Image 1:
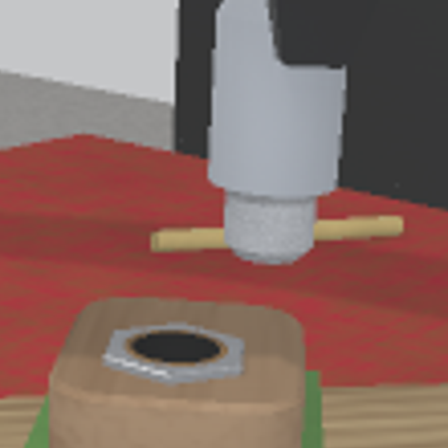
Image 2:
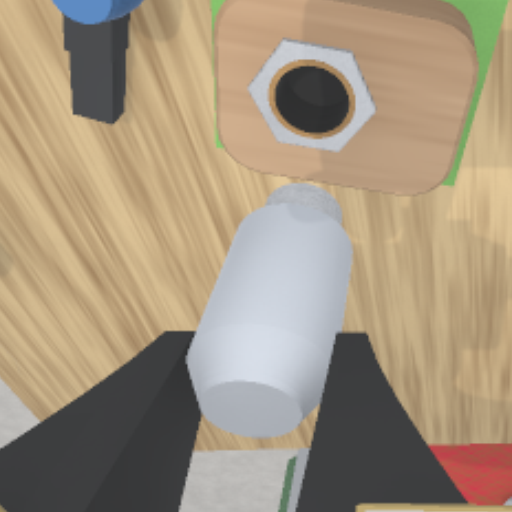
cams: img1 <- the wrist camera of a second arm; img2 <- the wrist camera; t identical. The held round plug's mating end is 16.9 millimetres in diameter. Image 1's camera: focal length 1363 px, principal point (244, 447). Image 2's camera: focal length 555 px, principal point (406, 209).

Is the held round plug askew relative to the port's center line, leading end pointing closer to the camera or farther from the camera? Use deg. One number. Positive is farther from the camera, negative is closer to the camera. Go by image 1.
0

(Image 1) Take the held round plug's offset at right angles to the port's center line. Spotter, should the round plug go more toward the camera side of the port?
Yes

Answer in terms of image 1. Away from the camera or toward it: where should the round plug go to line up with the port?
Toward it

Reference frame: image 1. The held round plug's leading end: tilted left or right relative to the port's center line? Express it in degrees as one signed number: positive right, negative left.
0
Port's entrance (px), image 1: (175, 347)
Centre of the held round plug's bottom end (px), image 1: (267, 254)
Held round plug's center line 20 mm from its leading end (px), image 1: (274, 148)
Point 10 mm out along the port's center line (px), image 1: (178, 297)
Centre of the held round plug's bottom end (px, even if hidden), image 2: (305, 207)
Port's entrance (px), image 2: (312, 100)
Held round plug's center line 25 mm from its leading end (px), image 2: (283, 289)
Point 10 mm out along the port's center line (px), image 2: (304, 122)
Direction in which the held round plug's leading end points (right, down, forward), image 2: [0.02, -0.62, 0.79]
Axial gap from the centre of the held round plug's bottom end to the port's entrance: 19 mm
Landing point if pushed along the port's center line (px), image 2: (318, 160)
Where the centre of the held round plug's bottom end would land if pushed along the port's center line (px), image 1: (260, 348)
